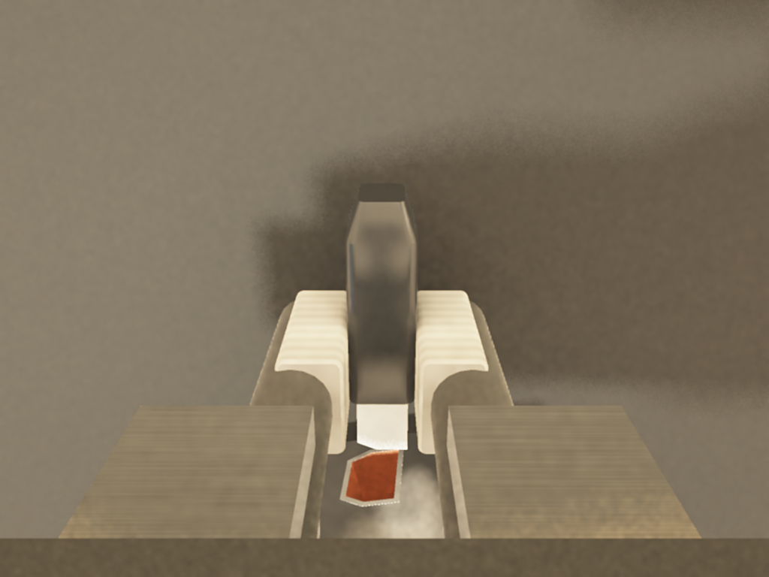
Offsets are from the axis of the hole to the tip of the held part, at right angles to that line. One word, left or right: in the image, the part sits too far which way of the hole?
right
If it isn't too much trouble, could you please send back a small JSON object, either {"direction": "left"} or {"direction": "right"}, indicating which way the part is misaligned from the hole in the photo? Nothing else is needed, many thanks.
{"direction": "right"}
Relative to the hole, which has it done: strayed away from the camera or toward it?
away
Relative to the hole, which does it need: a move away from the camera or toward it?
toward
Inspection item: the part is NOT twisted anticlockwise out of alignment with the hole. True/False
False
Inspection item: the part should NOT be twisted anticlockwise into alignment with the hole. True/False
True
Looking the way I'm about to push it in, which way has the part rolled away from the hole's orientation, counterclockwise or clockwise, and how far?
Counterclockwise, 5°.
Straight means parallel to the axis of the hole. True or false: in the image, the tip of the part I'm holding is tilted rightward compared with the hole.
False
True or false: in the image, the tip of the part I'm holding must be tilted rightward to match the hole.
True
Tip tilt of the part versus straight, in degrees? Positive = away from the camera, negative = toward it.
+2°
